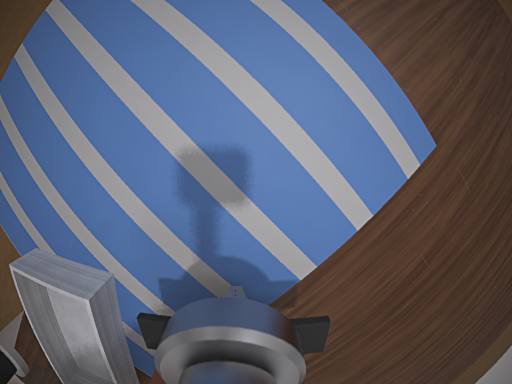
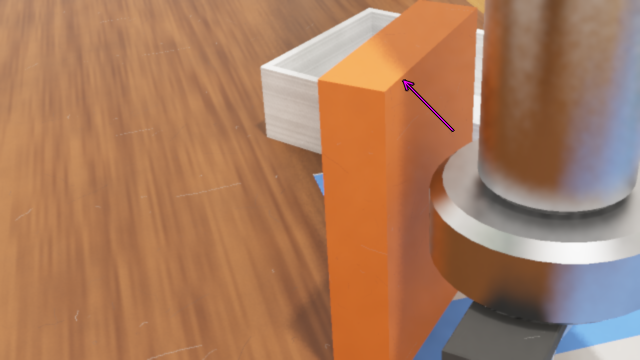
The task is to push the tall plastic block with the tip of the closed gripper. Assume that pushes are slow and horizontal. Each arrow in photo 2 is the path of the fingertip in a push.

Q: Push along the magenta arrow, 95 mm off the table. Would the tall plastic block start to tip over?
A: Yes
